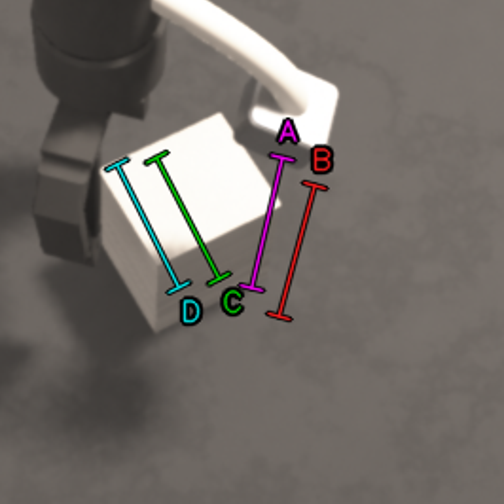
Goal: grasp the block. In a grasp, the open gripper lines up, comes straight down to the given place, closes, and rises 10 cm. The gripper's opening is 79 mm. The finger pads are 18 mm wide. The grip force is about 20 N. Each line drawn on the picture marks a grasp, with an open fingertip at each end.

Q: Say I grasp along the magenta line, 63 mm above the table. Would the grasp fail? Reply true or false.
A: true
